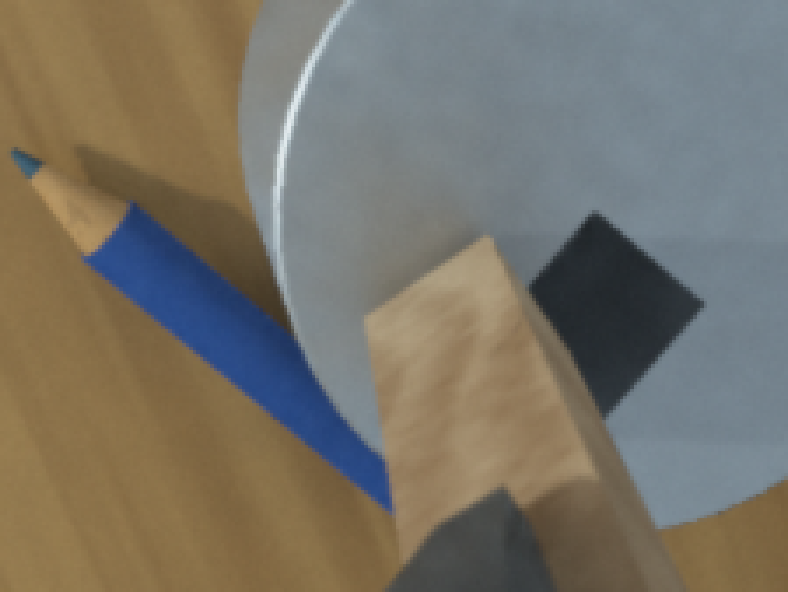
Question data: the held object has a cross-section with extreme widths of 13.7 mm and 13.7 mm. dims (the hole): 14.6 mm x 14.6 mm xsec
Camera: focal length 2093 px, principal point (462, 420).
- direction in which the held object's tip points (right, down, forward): [-0.08, -0.30, 0.95]
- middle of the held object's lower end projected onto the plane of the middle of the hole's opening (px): (465, 332)
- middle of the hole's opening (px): (599, 316)
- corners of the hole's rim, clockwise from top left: (594, 209), (706, 304), (604, 420), (490, 329)
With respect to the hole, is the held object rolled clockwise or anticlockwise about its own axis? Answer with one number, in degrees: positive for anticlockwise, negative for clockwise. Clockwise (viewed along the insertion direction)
-15
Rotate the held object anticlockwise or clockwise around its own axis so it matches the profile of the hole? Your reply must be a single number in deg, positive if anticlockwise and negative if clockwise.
+15
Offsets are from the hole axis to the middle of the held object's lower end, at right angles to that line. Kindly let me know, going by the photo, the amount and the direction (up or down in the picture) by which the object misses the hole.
Down, 1 mm
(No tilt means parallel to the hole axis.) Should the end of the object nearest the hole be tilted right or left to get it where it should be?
left
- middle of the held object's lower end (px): (467, 335)
